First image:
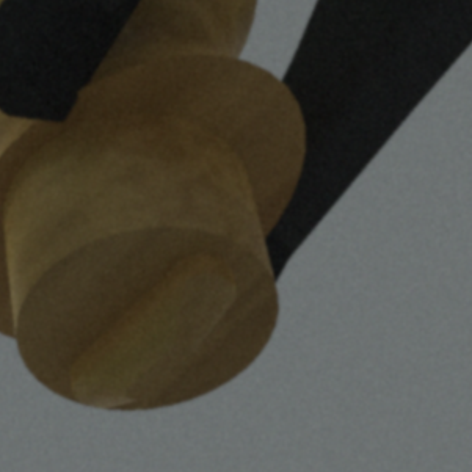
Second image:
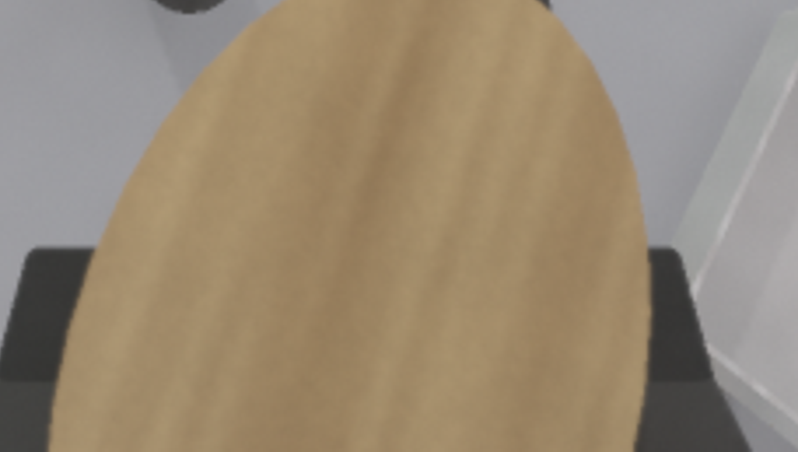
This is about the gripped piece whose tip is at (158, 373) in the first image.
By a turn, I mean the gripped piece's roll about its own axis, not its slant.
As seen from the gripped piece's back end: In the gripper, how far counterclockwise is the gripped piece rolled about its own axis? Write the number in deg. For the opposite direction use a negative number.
-19.7
